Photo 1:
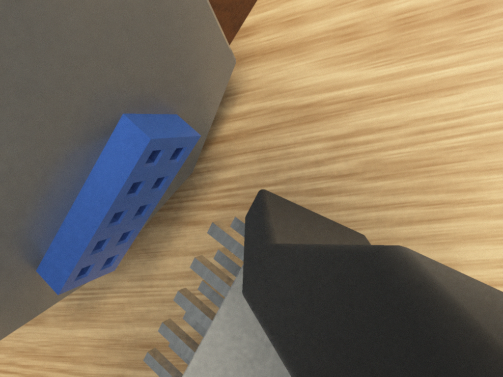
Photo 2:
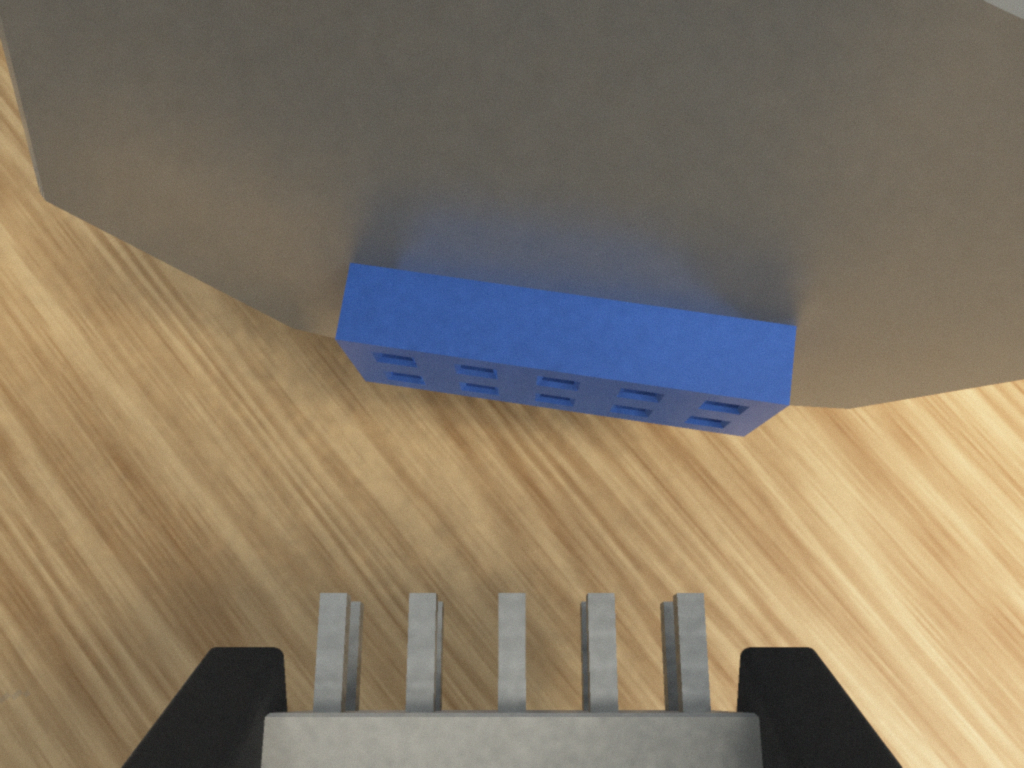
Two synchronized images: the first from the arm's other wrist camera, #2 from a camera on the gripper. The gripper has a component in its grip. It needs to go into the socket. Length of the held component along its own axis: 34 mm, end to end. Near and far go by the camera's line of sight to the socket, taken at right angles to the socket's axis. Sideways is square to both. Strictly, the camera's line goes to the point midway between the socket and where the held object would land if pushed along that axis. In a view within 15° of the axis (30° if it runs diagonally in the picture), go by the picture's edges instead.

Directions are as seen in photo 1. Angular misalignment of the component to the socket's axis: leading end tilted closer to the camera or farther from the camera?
Farther
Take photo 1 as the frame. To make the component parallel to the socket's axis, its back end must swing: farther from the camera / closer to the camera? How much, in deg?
9.7 degrees farther
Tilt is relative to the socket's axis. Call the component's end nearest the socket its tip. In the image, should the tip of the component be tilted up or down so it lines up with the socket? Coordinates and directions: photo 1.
up
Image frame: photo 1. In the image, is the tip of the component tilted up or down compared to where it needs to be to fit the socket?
down
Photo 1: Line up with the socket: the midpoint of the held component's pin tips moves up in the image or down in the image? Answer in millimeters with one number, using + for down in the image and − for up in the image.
-1.8
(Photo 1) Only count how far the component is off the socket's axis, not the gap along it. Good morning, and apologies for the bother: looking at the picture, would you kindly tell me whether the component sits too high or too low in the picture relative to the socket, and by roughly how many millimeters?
Too low, by 1.8 mm
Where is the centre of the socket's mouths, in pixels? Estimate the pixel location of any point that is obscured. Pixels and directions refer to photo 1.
(130, 215)
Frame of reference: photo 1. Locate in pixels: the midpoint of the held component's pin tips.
(191, 288)
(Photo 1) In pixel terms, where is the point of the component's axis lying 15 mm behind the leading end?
(247, 336)
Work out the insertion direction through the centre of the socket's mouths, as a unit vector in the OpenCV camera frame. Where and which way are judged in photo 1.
[-0.73, -0.64, 0.24]
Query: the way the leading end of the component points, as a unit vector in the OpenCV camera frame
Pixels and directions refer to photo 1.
[-0.76, -0.53, 0.38]
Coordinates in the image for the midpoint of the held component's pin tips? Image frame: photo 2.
(512, 598)
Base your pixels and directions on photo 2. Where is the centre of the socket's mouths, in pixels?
(556, 392)
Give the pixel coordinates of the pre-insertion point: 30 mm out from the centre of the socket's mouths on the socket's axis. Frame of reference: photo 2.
(511, 701)
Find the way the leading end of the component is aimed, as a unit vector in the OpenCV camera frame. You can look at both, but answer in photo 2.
[0.00, -0.95, 0.31]
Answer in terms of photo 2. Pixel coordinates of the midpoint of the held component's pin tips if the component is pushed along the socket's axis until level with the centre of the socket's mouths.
(543, 387)
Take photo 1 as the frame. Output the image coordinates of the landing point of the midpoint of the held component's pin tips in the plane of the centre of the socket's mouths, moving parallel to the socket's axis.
(123, 220)
